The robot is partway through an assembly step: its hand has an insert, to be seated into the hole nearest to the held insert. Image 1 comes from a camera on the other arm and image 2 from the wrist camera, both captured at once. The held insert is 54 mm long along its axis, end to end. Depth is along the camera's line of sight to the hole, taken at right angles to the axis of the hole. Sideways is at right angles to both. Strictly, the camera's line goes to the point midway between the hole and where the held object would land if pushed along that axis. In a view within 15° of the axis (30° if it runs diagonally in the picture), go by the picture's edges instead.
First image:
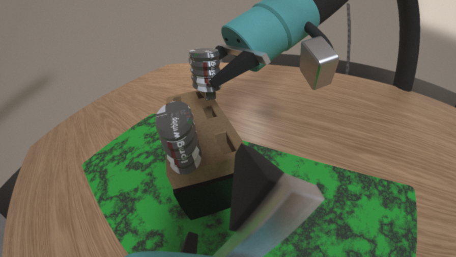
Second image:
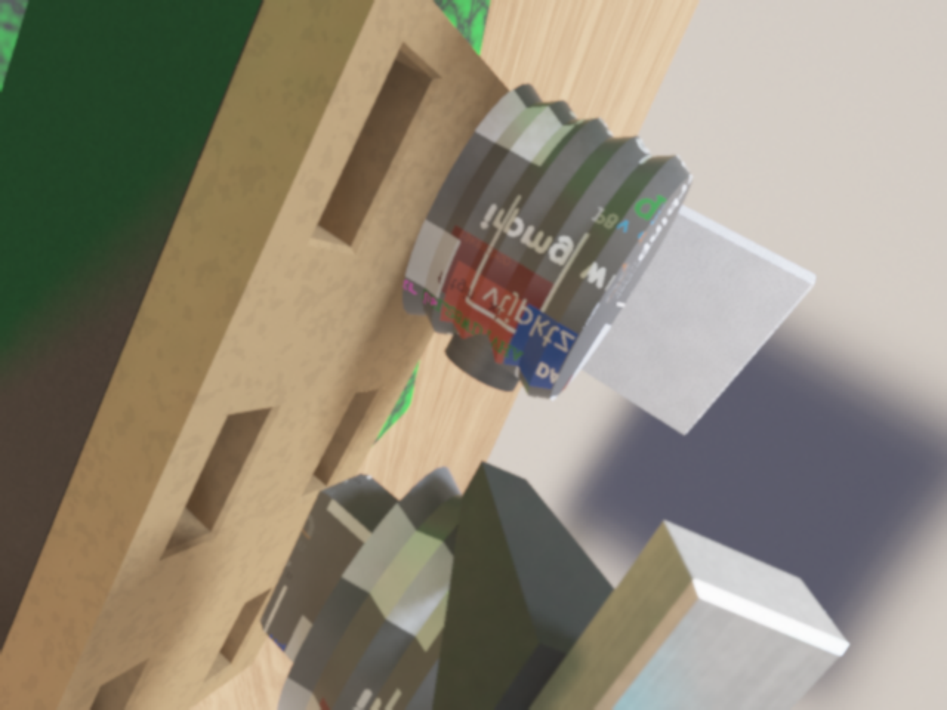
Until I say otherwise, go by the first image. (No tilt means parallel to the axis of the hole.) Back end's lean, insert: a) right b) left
a

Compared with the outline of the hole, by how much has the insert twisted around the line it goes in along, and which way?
Anticlockwise, 5°.

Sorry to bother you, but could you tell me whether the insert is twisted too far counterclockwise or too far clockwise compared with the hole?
Counterclockwise

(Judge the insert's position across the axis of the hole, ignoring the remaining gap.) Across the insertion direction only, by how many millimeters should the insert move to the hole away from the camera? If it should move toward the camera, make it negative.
+2.9 mm

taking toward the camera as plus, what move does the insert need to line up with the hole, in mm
-2.9 mm

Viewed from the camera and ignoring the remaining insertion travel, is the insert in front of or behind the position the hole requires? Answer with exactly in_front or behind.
in_front

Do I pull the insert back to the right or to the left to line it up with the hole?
left
